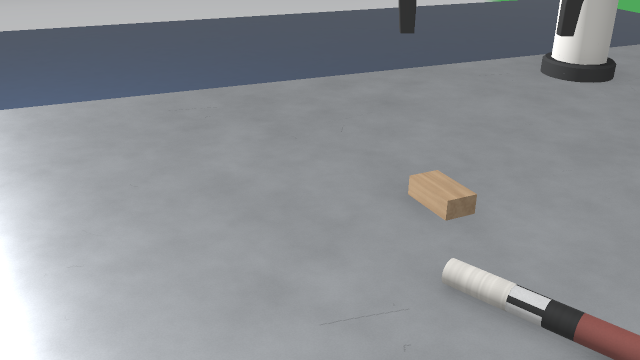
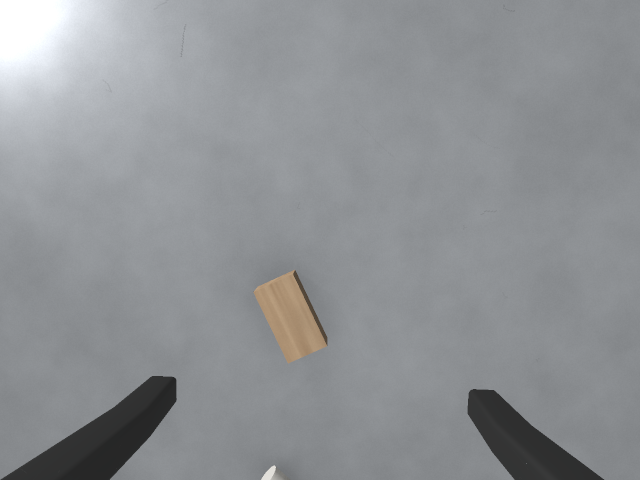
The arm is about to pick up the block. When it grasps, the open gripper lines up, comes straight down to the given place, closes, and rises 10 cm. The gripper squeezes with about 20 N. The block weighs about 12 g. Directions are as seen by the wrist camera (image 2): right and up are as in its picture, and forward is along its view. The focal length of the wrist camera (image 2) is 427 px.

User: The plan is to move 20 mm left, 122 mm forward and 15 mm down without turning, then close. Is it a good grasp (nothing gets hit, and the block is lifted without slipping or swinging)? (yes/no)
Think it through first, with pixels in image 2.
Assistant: Open fingertips: (209, 345) and (366, 351)
Their height above the table: 6 mm
Way in: clear.
The fingers overlap it by 10 mm from their tips.
They meet a corner or a slope.
That's too steep for friction to hold.
Answer: no
